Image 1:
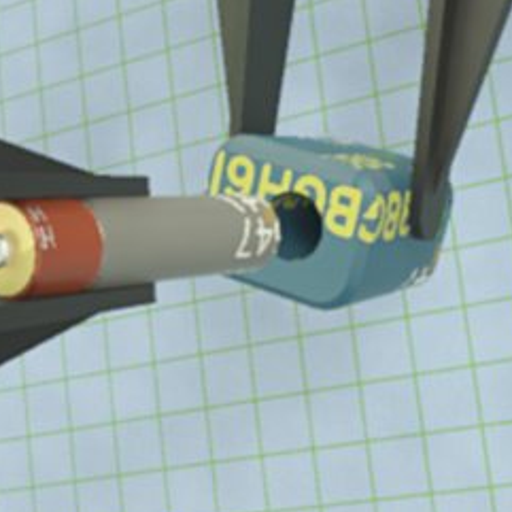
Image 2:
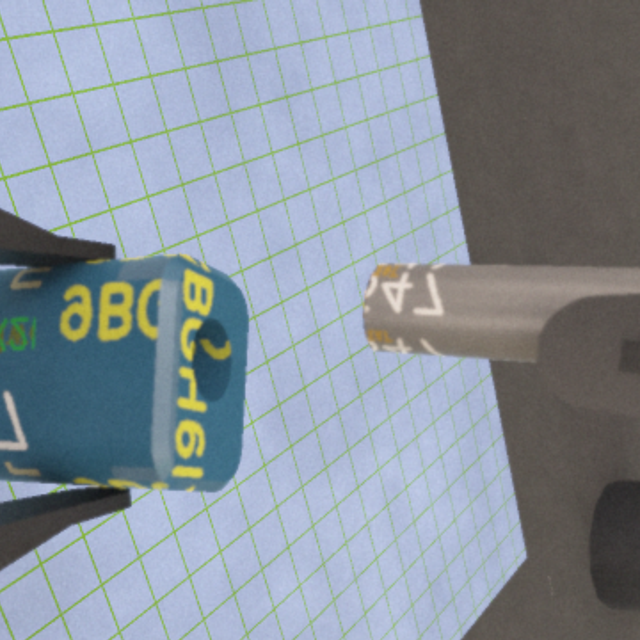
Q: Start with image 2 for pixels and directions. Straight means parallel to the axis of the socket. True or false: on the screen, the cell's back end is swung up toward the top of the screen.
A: False

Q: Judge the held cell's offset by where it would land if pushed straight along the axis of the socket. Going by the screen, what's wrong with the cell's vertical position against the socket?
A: It's high

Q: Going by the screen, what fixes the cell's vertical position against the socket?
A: Bring it lower

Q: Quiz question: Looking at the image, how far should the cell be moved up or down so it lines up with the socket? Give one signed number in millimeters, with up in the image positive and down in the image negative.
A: -5.9 mm

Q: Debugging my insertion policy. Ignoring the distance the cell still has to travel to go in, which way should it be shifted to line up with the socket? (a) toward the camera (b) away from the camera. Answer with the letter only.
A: b
